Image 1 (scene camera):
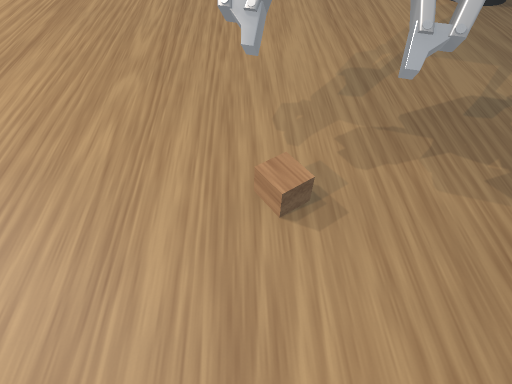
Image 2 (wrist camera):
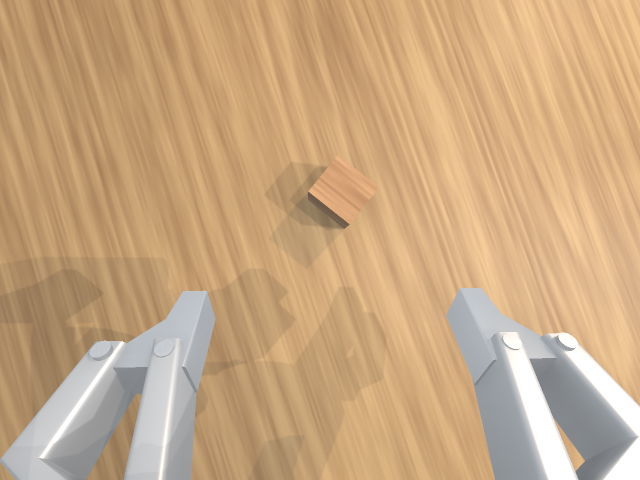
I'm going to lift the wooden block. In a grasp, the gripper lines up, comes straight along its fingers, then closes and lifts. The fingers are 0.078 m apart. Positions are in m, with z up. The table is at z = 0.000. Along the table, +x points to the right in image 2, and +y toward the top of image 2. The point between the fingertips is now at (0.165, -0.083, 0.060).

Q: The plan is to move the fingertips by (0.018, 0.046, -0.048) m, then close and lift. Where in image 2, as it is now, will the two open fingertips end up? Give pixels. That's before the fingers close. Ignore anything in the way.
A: (280, 193) and (439, 194)

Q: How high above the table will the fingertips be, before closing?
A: 0.013 m

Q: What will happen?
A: It's held firmly, and lifts cleanly.
